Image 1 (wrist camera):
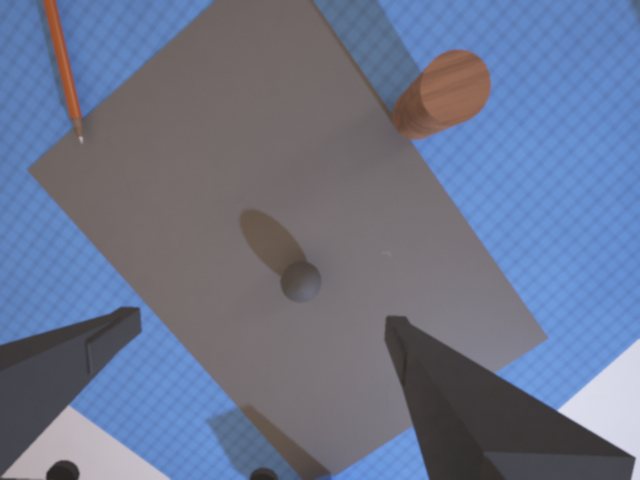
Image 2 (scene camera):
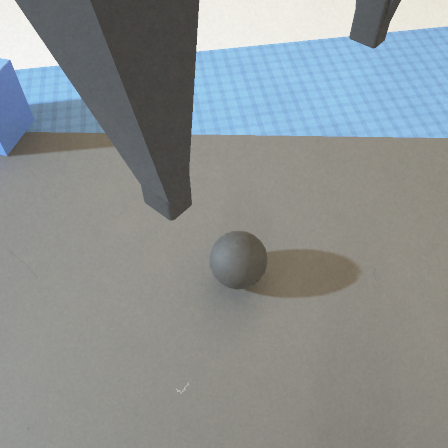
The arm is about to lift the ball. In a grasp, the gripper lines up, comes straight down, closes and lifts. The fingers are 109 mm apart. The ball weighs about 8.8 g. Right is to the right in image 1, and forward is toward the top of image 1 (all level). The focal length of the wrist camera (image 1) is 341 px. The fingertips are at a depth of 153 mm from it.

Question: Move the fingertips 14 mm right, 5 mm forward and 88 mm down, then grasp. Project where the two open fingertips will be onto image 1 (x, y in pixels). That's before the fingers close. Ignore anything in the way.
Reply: (227, 262) and (384, 267)

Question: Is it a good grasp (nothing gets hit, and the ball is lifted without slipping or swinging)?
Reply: No
